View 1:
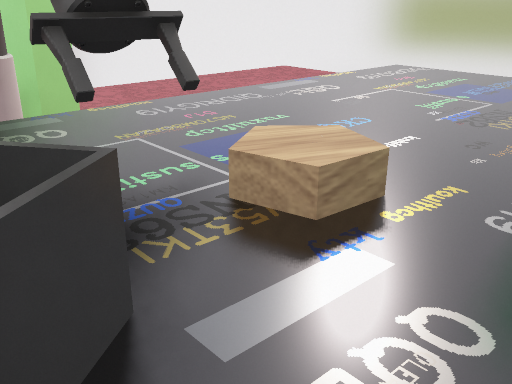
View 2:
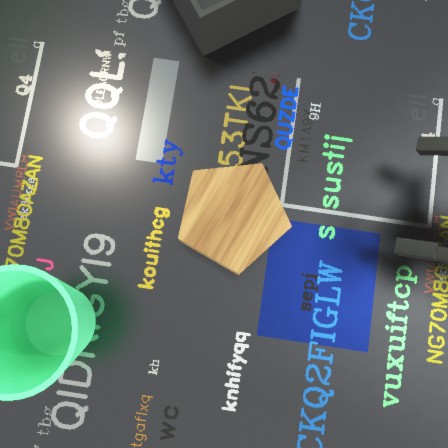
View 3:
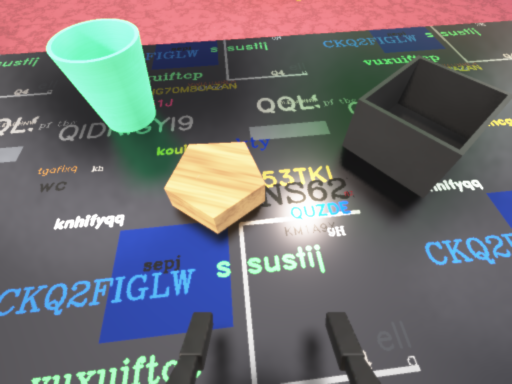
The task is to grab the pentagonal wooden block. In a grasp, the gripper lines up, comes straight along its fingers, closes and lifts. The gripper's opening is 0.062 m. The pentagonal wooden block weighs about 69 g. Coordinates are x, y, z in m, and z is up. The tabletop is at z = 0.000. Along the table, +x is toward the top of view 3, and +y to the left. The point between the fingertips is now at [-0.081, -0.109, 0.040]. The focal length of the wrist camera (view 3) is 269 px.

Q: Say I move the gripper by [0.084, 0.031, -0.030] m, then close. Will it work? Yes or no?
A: No

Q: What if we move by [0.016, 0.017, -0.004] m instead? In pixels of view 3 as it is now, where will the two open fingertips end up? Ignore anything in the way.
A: [189, 290] and [292, 290]
